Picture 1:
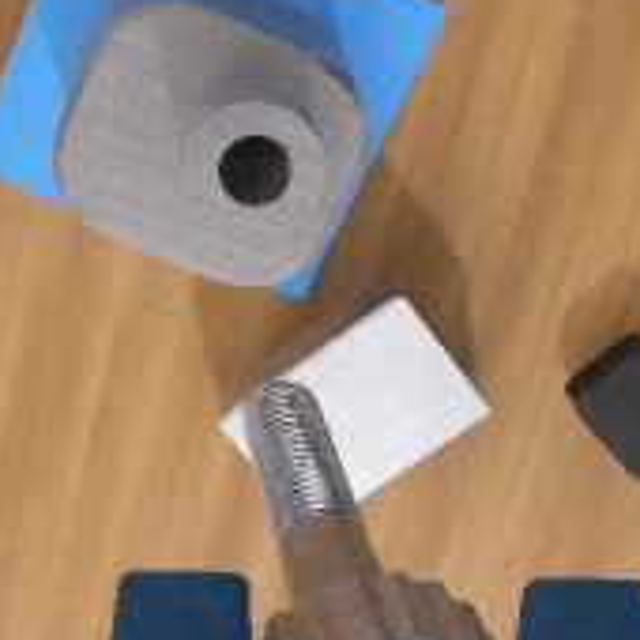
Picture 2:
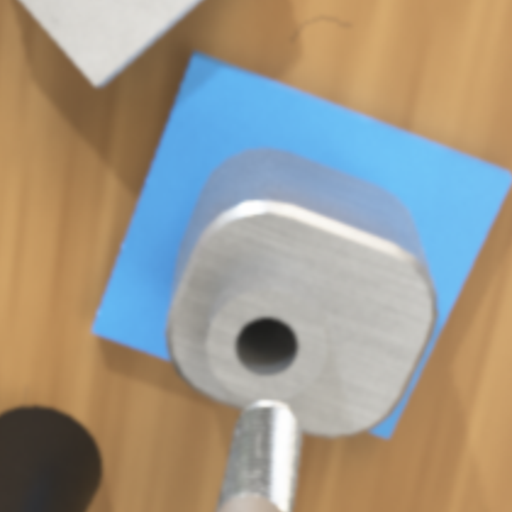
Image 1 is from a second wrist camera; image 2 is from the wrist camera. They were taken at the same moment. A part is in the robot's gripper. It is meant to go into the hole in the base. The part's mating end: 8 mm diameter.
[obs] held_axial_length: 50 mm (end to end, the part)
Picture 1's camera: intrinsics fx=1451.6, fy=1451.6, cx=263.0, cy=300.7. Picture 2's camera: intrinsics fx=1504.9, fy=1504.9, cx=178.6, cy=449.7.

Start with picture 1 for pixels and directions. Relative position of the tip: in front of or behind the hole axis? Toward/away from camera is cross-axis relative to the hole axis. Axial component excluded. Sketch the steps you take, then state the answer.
Picture 1: tip at (280, 414), hole at (255, 171)
Picture 2: tip at (268, 430), hole at (266, 346)
Let g be the gap along the axis, d the offset away from picture 1's camera, and s the offset to the right in picture 1
s ≈ -2.0 mm
In picture 1 it looks 23.9 mm out along the axis: 0.31 g + 0.95 d + 0.02 s = 23.9
In picture 2 it looks 9.8 mm out along the axis: 0.37 g - 0.91 d + 0.19 s = 9.8
Solving: g = 49.6 mm, d = 9.0 mm
=> behind
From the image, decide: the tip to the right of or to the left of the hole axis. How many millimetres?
left, 2.0 mm
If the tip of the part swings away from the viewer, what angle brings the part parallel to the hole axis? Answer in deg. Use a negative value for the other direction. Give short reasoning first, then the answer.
Tip at (280, 414)
30 mm back along its center line: (337, 588)
If it were straight, that would be at (309, 586)
The difference has a component of 7.8 px away from the viewer
At about 10.52 px/mm, that's 7.8 / 10.52 = 0.7 mm
Its rear end leans asin(0.7 / 30) = 1° that way, so its tip points toward the viewer
=> 1
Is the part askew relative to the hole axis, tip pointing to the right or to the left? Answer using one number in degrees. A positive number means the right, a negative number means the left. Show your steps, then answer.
Tip at (280, 414)
30 mm back along its center line: (337, 588)
If it were straight, that would be at (309, 586)
The difference has a component of 27.3 px to the right
At about 12.52 px/mm, that's 27.3 / 12.52 = 2.2 mm
Its rear end leans asin(2.2 / 30) = 4° that way, so its tip points to the left
=> -4
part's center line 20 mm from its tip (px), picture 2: (255, 507)
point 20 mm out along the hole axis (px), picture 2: (267, 399)
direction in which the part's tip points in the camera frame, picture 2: [0.13, -0.42, 0.90]
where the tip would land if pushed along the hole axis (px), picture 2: (267, 288)
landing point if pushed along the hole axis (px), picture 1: (251, 238)
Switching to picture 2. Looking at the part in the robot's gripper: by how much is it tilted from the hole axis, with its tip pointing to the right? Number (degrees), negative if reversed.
4
